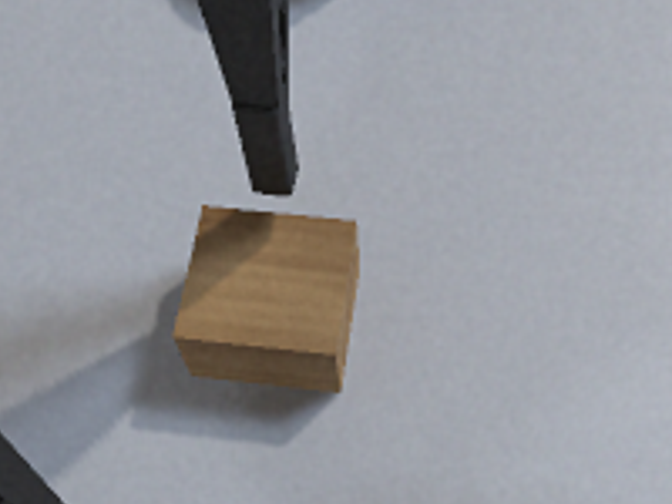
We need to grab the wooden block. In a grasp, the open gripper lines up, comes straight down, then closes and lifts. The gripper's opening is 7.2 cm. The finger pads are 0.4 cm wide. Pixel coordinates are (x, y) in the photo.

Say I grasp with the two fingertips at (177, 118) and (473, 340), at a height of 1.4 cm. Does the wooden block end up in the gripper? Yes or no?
No
